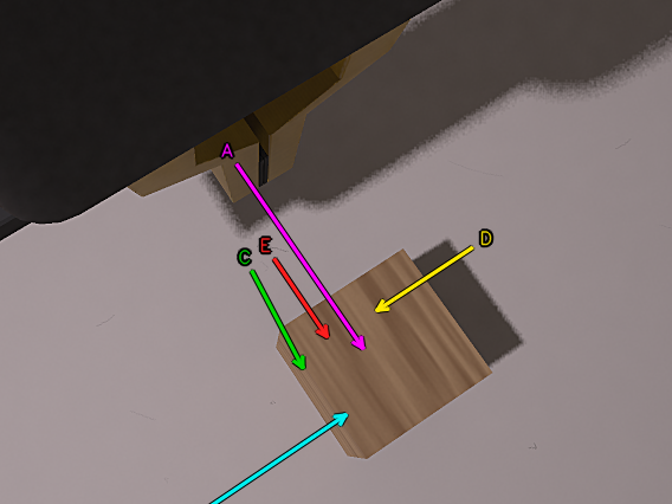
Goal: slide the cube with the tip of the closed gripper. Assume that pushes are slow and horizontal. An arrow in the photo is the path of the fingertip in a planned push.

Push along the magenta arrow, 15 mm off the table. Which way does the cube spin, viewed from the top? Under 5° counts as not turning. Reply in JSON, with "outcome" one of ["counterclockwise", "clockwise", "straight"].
{"outcome": "straight"}
